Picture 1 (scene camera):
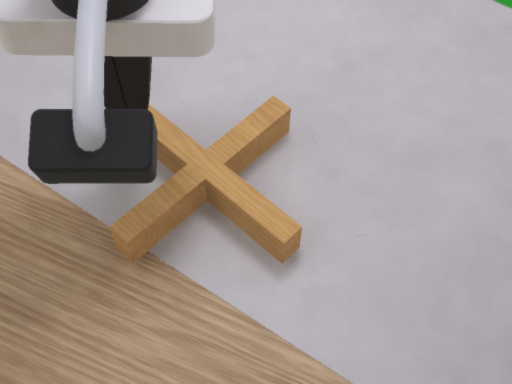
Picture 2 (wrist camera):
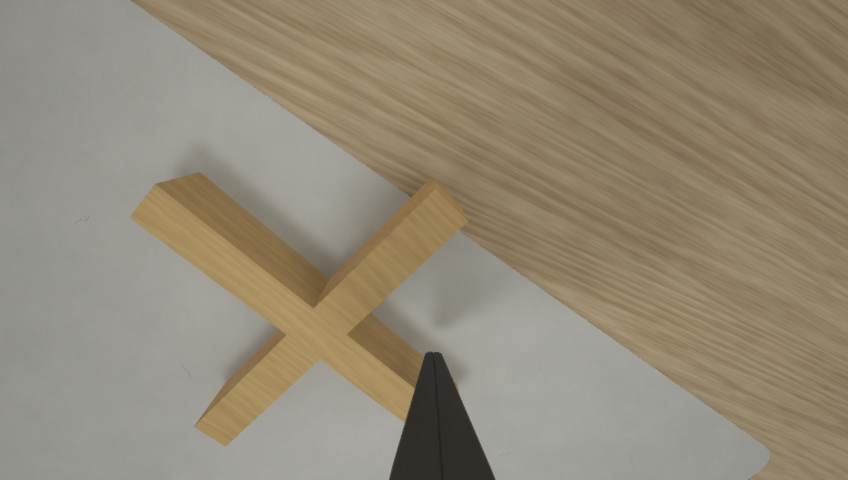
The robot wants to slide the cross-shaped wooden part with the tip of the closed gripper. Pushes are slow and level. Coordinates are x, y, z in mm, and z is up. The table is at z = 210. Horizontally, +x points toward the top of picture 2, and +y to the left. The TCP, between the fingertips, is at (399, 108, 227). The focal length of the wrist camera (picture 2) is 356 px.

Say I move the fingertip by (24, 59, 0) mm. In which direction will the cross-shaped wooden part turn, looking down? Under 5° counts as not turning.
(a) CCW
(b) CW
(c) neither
c

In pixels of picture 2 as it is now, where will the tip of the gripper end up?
(306, 312)

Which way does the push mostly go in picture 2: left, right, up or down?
left

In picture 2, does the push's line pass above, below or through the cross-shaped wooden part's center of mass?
Through it

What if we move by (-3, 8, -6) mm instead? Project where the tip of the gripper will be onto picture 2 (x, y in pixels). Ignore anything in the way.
(417, 353)
